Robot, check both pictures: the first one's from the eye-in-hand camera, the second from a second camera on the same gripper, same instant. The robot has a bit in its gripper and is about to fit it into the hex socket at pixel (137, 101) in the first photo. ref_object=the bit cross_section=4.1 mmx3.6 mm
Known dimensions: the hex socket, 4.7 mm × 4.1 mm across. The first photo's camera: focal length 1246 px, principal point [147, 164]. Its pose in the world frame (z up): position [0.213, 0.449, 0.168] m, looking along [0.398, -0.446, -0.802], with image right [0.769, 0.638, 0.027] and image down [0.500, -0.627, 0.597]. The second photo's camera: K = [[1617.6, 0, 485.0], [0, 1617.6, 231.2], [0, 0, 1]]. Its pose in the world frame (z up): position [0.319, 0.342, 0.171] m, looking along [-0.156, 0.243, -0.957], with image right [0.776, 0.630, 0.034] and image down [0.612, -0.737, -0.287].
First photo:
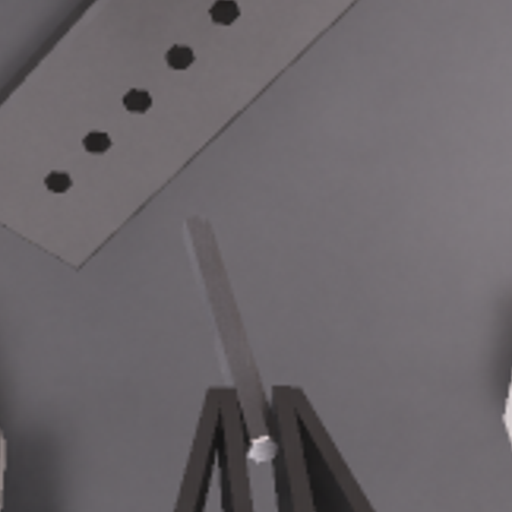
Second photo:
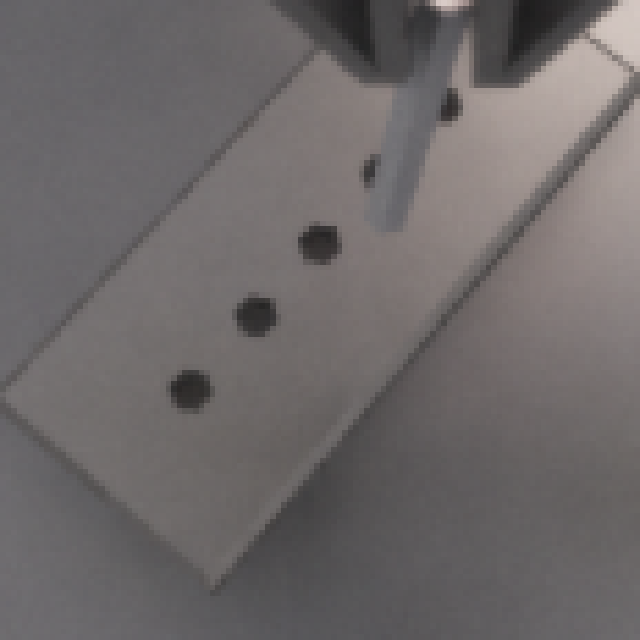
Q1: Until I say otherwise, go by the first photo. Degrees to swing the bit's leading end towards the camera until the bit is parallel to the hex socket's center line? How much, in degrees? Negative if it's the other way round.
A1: 3
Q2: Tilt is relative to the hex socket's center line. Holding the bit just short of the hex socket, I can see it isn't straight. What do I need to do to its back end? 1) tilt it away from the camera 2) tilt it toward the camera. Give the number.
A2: 1
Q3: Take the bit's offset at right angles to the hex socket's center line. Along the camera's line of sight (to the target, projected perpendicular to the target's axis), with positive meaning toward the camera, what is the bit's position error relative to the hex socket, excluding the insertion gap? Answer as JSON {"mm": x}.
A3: {"mm": -4.8}
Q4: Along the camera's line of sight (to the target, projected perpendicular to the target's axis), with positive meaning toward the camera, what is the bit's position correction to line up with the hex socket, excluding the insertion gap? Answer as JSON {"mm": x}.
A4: {"mm": 4.8}
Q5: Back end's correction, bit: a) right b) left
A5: b
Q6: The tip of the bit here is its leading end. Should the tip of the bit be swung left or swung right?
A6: It should be swung right.
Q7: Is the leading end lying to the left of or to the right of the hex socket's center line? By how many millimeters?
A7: right, 7.1 mm
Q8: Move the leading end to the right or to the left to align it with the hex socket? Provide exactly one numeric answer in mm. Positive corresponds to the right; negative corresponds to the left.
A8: -7.1
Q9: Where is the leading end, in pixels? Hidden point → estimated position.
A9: [195, 225]
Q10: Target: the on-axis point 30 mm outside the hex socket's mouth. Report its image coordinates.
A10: [142, 228]
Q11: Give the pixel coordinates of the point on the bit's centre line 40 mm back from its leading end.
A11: [260, 439]
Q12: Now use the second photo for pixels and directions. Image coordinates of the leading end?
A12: [386, 214]
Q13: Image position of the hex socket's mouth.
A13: [320, 244]
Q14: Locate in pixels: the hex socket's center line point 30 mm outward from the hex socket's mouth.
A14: [297, 144]
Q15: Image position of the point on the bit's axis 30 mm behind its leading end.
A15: [428, 65]
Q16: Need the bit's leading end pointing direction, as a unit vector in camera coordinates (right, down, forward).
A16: [-0.15, 0.33, 0.93]
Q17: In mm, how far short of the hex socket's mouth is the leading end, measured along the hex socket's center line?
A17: 24.2 mm
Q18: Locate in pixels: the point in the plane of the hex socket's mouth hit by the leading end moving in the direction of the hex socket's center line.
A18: [392, 285]
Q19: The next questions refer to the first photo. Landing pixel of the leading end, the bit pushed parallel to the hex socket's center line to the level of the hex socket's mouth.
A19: [186, 124]
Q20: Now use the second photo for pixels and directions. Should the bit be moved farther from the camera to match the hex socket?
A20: Yes
